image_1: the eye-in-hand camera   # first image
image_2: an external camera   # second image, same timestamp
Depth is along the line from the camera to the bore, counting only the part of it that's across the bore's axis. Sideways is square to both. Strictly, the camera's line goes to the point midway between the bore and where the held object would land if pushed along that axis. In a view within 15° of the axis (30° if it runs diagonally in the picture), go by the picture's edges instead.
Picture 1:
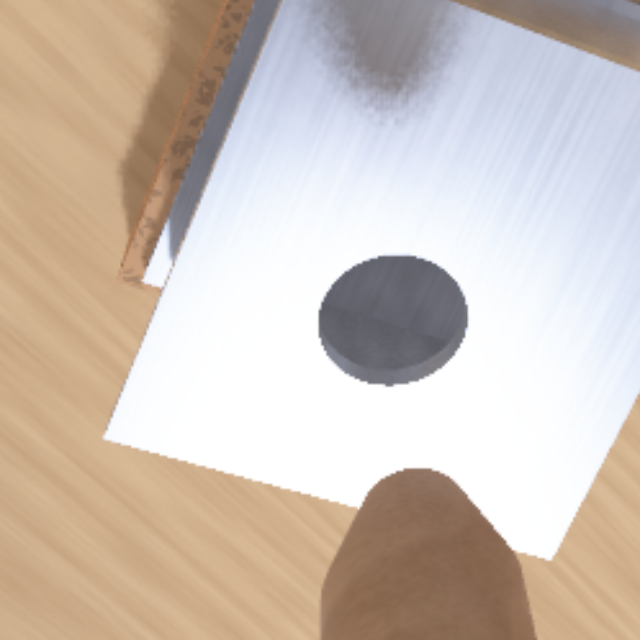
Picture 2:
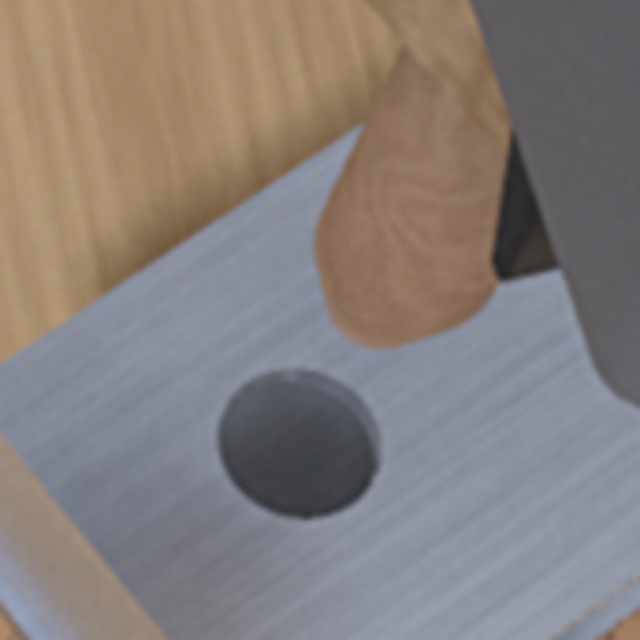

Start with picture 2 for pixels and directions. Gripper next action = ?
It's lined up and straight, so guide it straight in.
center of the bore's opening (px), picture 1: (393, 321)
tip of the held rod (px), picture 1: (413, 512)
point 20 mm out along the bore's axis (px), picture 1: (406, 435)
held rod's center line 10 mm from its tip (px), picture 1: (423, 598)
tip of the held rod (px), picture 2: (378, 302)
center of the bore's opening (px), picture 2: (299, 443)
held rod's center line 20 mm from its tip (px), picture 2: (440, 193)
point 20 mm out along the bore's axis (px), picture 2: (348, 356)
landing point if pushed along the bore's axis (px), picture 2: (299, 442)
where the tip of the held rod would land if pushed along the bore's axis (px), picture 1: (392, 320)
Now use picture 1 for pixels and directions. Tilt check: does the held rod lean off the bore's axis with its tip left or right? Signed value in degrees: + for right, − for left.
0.0
